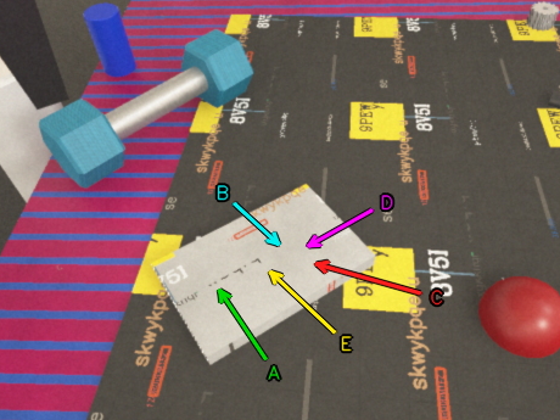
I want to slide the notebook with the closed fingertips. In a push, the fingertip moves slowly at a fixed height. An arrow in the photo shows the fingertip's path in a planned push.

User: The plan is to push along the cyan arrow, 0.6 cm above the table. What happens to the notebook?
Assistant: It slides, and turns clockwise by about 15° (seen from above).
